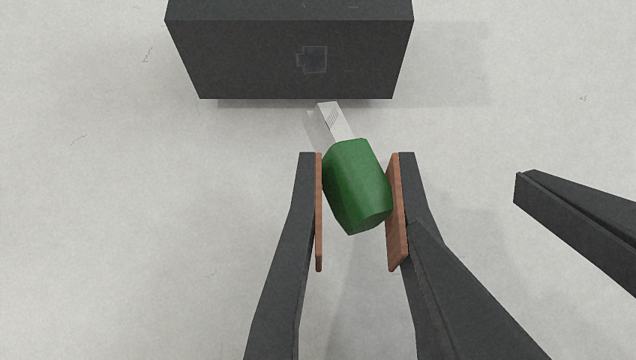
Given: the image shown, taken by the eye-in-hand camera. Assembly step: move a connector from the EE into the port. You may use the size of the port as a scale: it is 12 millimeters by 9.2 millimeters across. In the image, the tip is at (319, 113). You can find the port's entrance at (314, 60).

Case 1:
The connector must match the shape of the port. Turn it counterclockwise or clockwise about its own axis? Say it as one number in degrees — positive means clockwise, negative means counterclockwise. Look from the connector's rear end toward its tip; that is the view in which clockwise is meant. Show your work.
Across its tip, its midline runs from (306, 115) to (332, 112)
Matched to the port, that would run from (306, 118) to (333, 109)
So it's rolled about 21° clockwise
Answer: -21
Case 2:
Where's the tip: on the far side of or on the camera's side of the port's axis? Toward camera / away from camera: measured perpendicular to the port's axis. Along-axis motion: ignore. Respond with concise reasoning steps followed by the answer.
Tip at (319, 113), port at (314, 60)
Gap along the axis ≈ 24.1 mm
Pushed straight in, it lands at (319, 52)
Its miss has a component of 7.7 px towards the camera
Scale that way ≈ 2.14 px/mm
Offset = 7.7 / 2.14 = 3.6 mm
Answer: camera's side
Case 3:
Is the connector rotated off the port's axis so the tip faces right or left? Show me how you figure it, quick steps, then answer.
Tip at (319, 113)
30 mm back along its center line: (361, 200)
If it were straight, that would be at (319, 207)
The difference has a component of 41.8 px right
At about 3.68 px/mm, that's 41.8 / 3.68 = 11.4 mm
Its rear end leans asin(11.4 / 30) = 22° that way, so its tip points left
Answer: left
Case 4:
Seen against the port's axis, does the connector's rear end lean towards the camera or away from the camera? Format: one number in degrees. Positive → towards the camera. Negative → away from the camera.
-2
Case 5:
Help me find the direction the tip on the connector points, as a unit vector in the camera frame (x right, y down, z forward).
[-0.38, -0.85, 0.36]
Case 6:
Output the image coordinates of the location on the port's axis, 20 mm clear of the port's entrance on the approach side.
(314, 109)
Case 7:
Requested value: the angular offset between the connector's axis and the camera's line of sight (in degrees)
60°
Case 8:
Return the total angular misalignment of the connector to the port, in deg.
22°
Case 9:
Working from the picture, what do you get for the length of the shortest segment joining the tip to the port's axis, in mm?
3.9 mm
